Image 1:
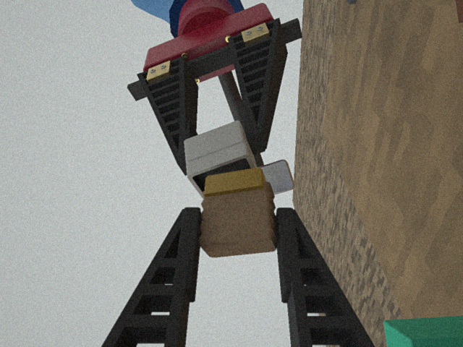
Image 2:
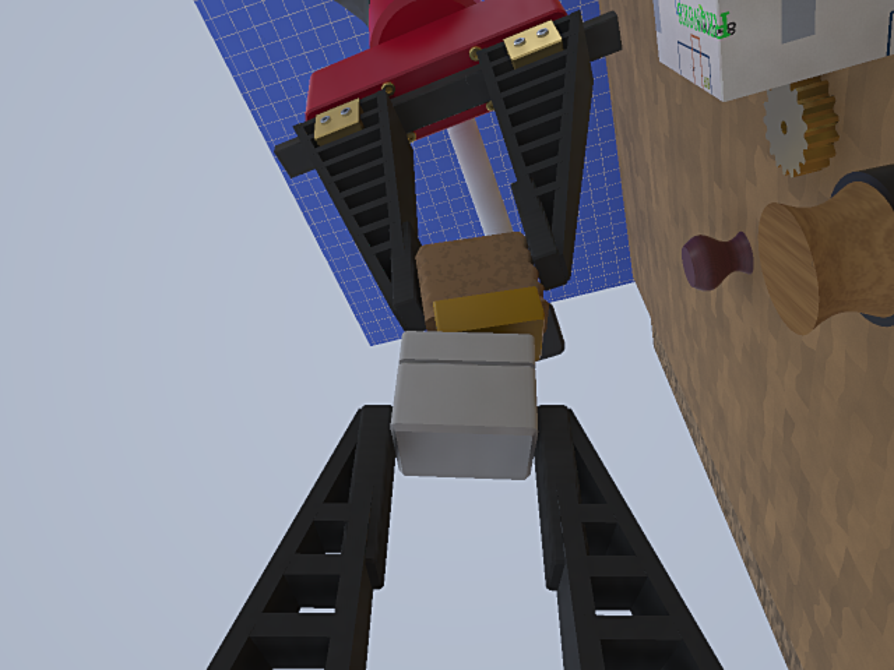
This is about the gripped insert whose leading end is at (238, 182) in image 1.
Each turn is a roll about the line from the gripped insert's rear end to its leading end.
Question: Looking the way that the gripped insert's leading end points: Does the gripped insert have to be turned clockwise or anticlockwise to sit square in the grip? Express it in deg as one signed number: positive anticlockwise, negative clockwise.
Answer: -16
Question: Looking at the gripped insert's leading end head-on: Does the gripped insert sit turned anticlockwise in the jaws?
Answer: no
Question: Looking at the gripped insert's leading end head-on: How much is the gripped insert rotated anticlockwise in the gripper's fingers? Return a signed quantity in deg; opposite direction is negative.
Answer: -16
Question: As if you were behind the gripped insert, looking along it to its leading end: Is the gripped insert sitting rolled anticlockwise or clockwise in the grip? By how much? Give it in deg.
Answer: anticlockwise, 16 degrees
